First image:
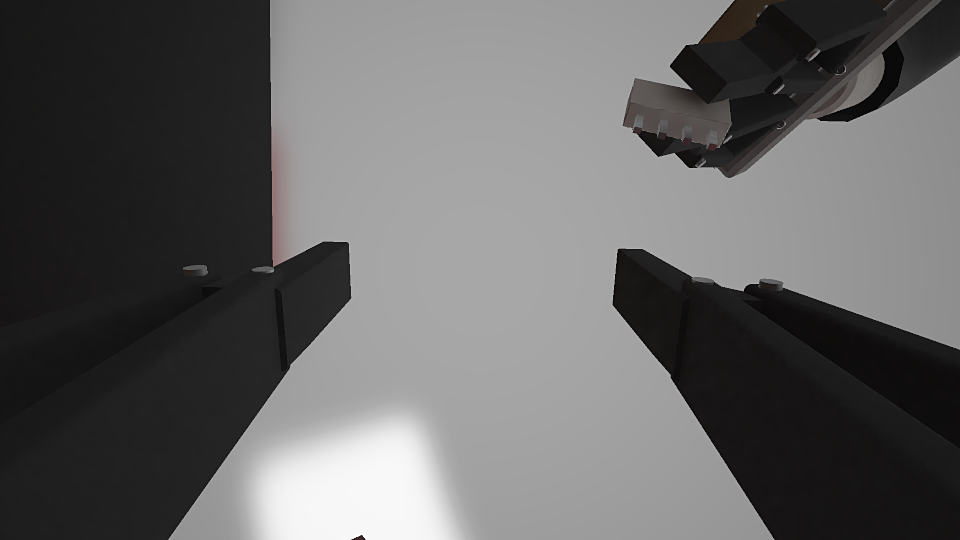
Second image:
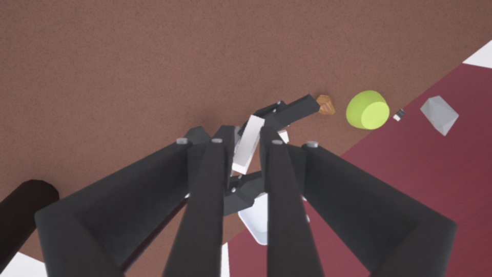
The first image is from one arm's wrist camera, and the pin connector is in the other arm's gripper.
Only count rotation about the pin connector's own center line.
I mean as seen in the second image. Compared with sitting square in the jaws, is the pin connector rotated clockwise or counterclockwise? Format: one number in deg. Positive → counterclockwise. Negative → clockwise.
-20
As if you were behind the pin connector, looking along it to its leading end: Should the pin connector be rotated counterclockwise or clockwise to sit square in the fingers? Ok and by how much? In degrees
Counterclockwise, 20°
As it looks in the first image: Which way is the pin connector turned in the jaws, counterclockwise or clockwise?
Counterclockwise
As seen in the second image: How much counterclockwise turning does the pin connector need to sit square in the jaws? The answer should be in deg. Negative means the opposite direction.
20
